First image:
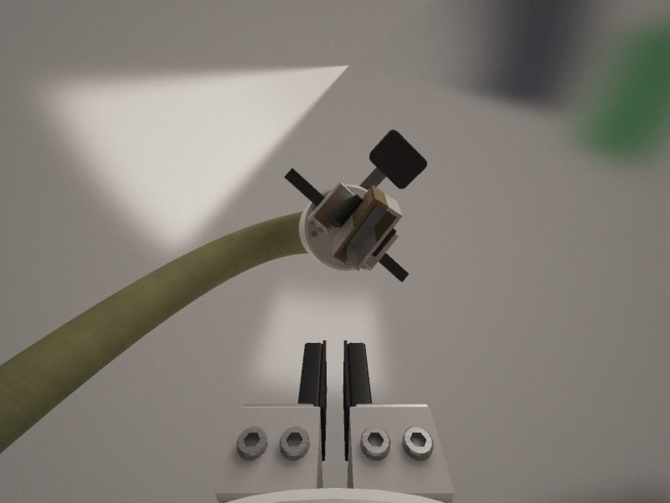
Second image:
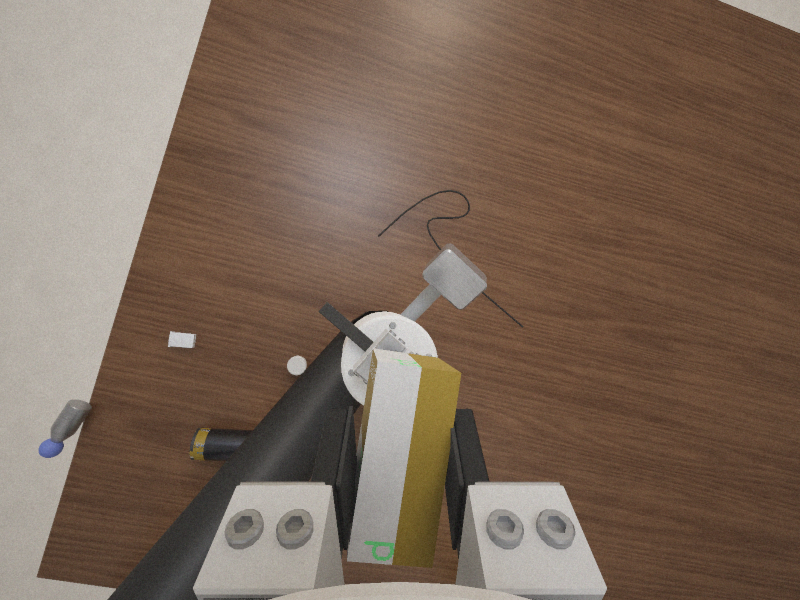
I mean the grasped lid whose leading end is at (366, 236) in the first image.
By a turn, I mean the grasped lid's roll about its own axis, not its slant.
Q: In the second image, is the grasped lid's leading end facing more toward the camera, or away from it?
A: away
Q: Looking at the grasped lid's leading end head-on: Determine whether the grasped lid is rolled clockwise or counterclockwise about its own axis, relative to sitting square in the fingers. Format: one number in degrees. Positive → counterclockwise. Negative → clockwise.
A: +8.8
